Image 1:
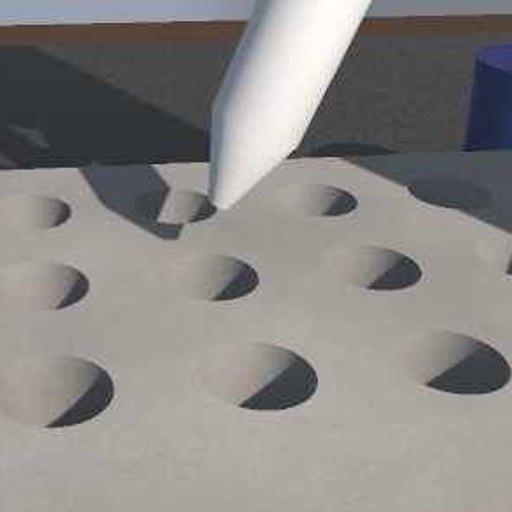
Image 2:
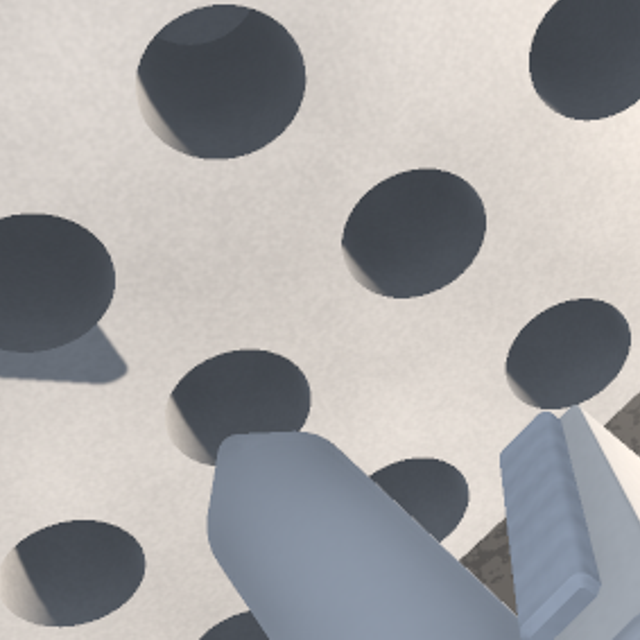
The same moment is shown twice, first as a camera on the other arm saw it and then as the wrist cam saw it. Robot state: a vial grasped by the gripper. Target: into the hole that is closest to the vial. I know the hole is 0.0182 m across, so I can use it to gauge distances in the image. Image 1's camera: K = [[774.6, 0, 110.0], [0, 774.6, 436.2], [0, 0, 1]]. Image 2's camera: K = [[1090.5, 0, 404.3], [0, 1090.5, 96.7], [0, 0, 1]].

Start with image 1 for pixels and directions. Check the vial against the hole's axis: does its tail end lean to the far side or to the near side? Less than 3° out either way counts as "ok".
Far side
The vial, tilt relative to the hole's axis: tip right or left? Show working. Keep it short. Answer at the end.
Tip at (218, 204)
30 mm back along its center line: (300, 28)
If it were straight, that would be at (238, 16)
The difference has a component of 64.4 px right
At about 6.52 px/mm, that's 64.4 / 6.52 = 9.9 mm
Its tail end leans asin(9.9 / 30) = 19° that way, so its tip points left
Final answer: Left
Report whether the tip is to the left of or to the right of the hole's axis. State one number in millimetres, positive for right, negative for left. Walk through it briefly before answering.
Tip at (218, 204), hole at (209, 275)
Gap along the axis ≈ 11.7 mm
Pushed straight in, it lands at (212, 264)
Its miss has a component of 1.6 px right
Scale that way ≈ 5.42 px/mm
Offset = 1.6 / 5.42 = 0.3 mm
Final answer: 0.3
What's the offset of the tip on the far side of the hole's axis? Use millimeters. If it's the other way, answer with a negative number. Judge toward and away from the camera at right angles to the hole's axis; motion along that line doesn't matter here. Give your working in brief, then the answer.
Image 1: tip at (218, 204), hole at (209, 275)
Image 2: tip at (234, 451), hole at (239, 409)
Let g be the gap along the axis, d the offset away from image 1's camera, and s the offset to the right in image 1
s ≈ 0.3 mm
In image 1 it looks 12.5 mm out along the axis: 0.88 g + 0.47 d = 12.5
In image 2 it looks 4.3 mm out along the axis: 0.65 g - 0.7 d - 0.28 s = 4.3
Solving: g = 11.7 mm, d = 4.6 mm
Final answer: 4.6
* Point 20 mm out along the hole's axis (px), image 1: (220, 167)
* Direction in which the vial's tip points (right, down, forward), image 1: [-0.36, 0.76, 0.54]
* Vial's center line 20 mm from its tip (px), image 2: (304, 533)
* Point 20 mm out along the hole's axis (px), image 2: (264, 531)
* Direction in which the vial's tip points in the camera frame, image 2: [-0.48, -0.11, 0.87]
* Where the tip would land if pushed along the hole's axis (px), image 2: (222, 385)
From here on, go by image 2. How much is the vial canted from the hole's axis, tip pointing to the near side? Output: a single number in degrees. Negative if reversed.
-15
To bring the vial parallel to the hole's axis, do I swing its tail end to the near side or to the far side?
Far side
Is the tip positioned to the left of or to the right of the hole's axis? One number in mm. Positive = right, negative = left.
-1.5
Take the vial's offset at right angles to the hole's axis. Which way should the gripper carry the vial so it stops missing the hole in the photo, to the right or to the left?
It should carry it to the right.
